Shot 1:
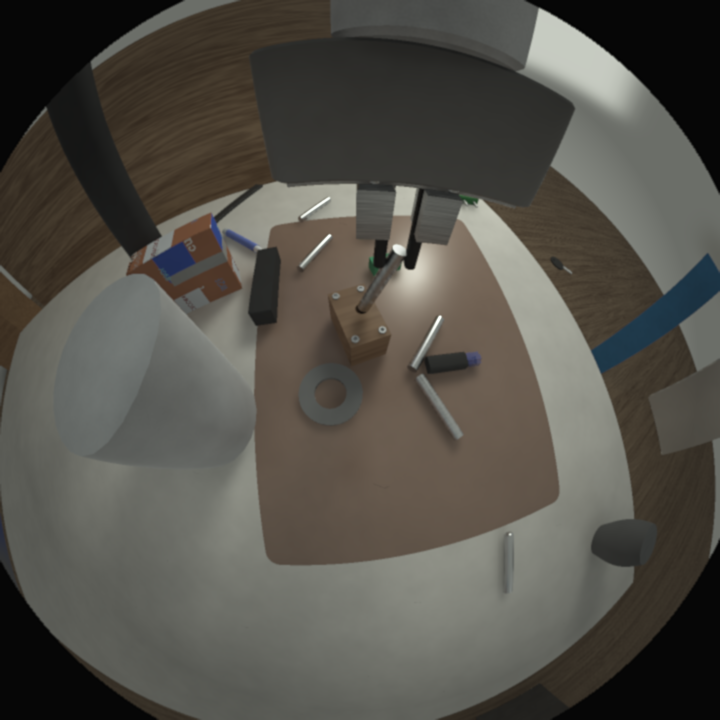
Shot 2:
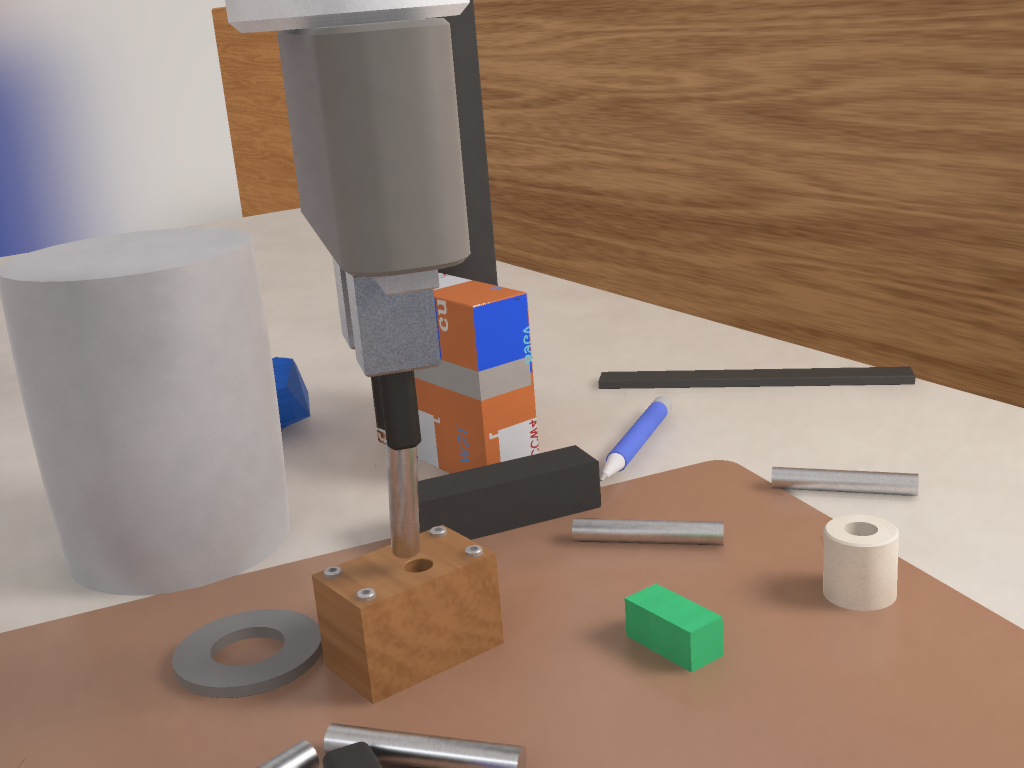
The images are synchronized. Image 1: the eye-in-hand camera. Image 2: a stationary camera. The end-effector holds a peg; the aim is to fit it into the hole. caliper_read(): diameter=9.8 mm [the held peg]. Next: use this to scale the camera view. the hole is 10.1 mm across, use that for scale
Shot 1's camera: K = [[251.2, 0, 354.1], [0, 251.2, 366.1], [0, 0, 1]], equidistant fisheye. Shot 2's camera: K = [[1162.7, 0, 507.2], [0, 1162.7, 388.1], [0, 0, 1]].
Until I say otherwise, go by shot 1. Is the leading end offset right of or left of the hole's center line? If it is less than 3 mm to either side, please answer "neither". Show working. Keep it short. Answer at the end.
Leading end at (363, 306), hole at (361, 308)
Gap along the axis ≈ 7.7 mm
Pushed straight in, it lands at (363, 312)
Its miss has a component of 1.9 px right
Scale that way ≈ 1.25 px/mm
Offset = 1.9 / 1.25 = 1.5 mm
Answer: neither

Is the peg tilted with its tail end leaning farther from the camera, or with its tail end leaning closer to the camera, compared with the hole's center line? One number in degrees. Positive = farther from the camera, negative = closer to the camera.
2

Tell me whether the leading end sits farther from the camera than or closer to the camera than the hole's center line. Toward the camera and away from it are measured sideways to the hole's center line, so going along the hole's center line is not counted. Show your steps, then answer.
Shot 1: leading end at (363, 306), hole at (361, 308)
Shot 2: leading end at (405, 548), hole at (418, 565)
Let g be the gap along the axis, d the offset away from shot 1's camera, and s the offset to the right in shot 1
s ≈ 1.5 mm
In shot 1 it looks 1.4 mm out along the axis: 0.58 g + 0.81 d - 0.01 s = 1.4
In shot 2 it looks 6.1 mm out along the axis: 0.89 g + 0.04 d - 0.45 s = 6.1
Solving: g = 7.8 mm, d = -3.8 mm
Answer: Closer

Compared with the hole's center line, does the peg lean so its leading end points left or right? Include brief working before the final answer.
Leading end at (363, 306)
50 mm back along its center line: (391, 263)
If it were straight, that would be at (366, 260)
The difference has a component of 25.4 px right
At about 1.62 px/mm, that's 25.4 / 1.62 = 15.7 mm
Its tail end leans asin(15.7 / 50) = 18° that way, so its leading end points left
Answer: Left
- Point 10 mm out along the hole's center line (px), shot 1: (362, 301)
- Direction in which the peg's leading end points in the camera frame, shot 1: [-0.32, 0.37, 0.87]
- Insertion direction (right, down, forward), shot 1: [-0.01, 0.38, 0.93]
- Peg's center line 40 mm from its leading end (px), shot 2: (401, 457)
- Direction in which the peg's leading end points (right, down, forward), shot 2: [-0.02, 0.81, 0.59]
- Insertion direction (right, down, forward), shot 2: [0.08, 0.95, 0.32]
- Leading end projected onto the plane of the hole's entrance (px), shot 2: (408, 568)

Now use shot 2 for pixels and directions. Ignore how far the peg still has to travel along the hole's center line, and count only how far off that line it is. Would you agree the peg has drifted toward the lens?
Yes

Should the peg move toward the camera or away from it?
away
